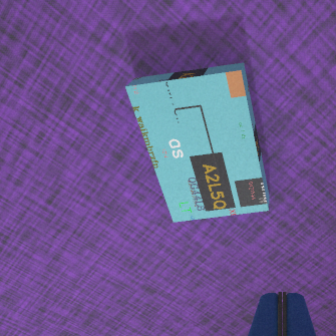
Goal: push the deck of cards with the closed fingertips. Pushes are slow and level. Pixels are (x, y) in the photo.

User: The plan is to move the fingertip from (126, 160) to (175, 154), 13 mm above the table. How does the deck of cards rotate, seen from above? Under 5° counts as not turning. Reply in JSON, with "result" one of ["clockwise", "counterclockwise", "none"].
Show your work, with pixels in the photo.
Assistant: In the photo, it goes mostly right.
The center of mass is at (206, 148).
The push's line passes through the center of mass.
Pushing right, through the center of mass, slides it with almost no turn.
Answer: {"result": "none"}
